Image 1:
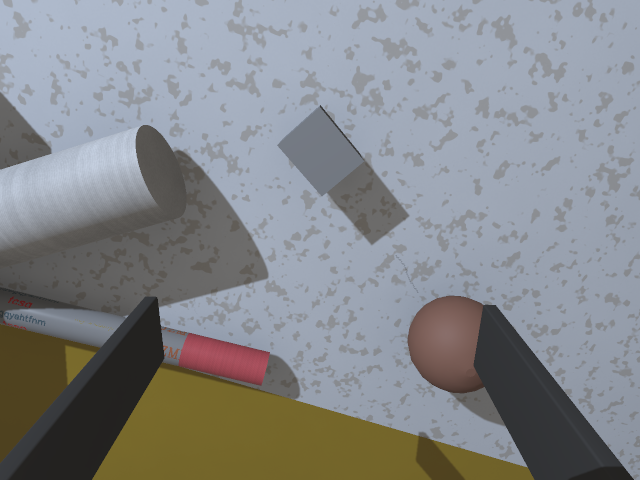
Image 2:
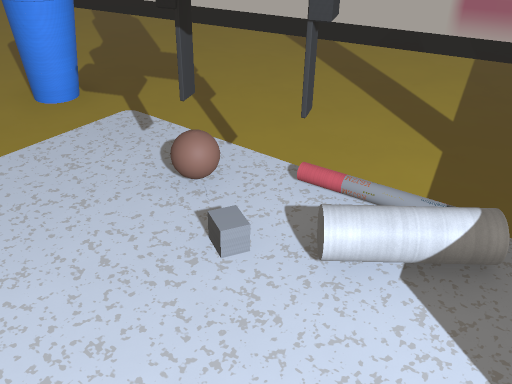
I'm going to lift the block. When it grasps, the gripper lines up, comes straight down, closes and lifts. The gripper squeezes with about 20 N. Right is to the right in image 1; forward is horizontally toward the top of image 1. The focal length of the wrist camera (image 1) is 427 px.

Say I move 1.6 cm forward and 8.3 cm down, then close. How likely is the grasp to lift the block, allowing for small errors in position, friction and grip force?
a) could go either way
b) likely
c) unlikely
c

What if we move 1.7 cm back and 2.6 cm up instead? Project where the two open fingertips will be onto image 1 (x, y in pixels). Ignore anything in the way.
[127, 463] and [509, 473]

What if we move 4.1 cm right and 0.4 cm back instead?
[323, 340] and [635, 348]

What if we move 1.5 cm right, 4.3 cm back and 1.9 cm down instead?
[243, 411] and [486, 417]

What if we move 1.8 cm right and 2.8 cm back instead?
[241, 415] and [531, 423]

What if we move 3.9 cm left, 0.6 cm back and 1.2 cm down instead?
[43, 323] and [323, 330]

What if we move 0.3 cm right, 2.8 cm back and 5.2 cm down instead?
[226, 320] and [431, 325]

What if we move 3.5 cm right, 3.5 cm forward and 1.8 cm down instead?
[303, 175] and [603, 182]
